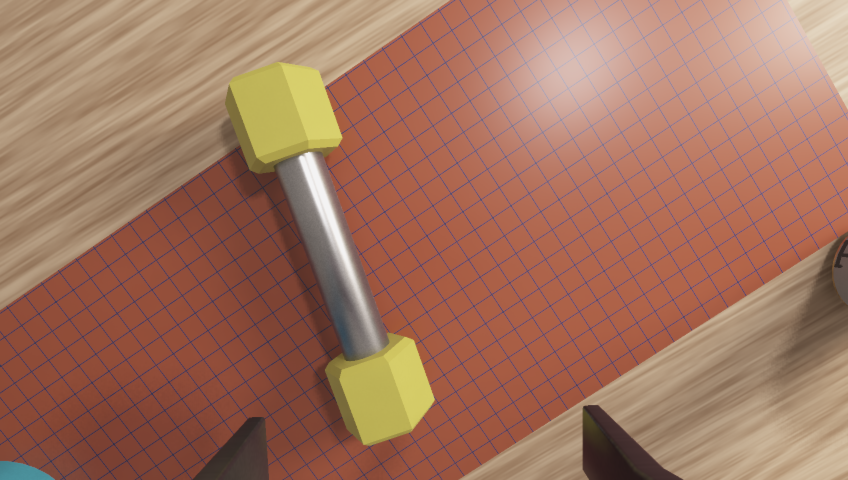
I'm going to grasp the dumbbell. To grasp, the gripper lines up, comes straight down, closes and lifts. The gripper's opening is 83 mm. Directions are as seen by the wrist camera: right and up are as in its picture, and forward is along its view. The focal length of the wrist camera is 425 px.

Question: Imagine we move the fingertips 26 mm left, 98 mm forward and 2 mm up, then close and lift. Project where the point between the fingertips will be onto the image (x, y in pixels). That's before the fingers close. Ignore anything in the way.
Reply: (372, 344)

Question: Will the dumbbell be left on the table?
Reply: Yes.

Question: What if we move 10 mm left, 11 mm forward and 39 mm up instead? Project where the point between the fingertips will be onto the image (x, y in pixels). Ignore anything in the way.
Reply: (390, 291)

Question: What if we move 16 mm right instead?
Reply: (485, 444)

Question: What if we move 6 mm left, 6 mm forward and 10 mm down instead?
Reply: (404, 469)

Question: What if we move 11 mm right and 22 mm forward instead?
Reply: (460, 410)

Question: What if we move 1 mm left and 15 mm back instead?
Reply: (420, 477)

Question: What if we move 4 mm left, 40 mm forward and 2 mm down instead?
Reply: (413, 396)
